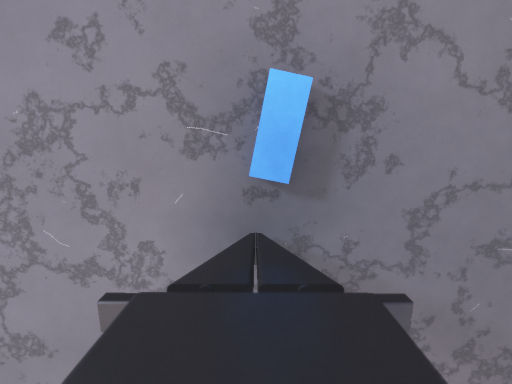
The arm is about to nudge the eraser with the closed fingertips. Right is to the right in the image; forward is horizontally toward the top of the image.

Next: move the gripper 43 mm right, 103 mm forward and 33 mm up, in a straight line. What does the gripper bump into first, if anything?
Nothing

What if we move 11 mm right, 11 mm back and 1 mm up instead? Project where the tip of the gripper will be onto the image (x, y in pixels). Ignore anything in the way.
[272, 257]

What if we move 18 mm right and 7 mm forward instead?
[284, 230]

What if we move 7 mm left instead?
[244, 240]
